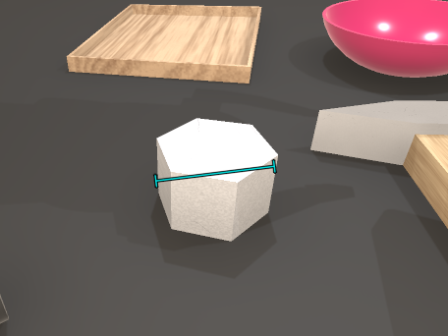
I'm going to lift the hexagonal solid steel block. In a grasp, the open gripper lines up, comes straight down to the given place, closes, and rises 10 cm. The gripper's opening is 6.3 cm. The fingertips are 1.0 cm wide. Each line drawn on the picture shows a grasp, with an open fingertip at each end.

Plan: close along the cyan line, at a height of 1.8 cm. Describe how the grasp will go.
It's held firmly, and lifts cleanly.
